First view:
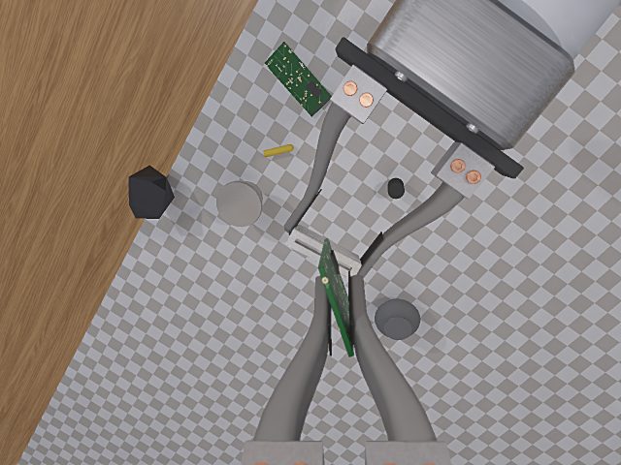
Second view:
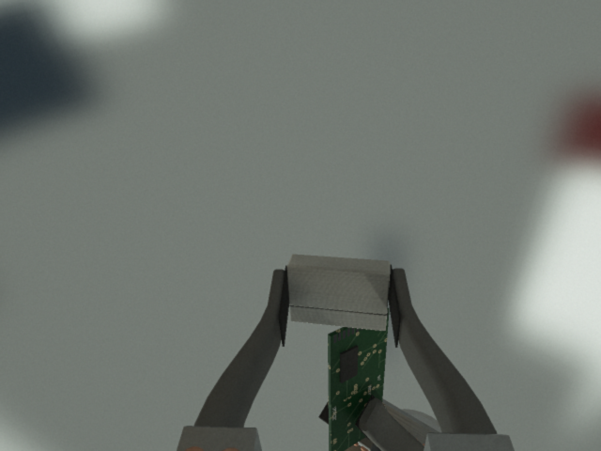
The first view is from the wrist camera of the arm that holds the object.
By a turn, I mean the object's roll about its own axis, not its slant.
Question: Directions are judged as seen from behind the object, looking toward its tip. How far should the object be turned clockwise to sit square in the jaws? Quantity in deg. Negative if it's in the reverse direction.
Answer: 17.0

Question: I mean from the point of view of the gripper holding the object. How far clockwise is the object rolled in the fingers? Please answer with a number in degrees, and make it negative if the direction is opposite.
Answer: -17.0

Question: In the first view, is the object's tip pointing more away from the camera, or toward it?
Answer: Away

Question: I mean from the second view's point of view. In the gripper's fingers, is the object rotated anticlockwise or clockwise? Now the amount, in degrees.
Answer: 17.0° clockwise
